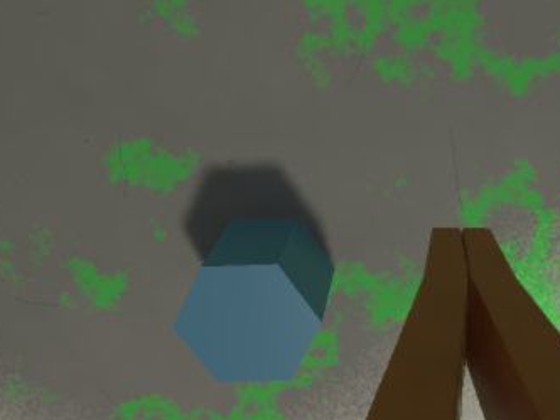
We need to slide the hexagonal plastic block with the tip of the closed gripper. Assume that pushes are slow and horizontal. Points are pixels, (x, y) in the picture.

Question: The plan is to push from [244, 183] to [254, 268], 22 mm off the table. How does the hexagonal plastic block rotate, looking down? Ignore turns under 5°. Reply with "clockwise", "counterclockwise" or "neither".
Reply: neither
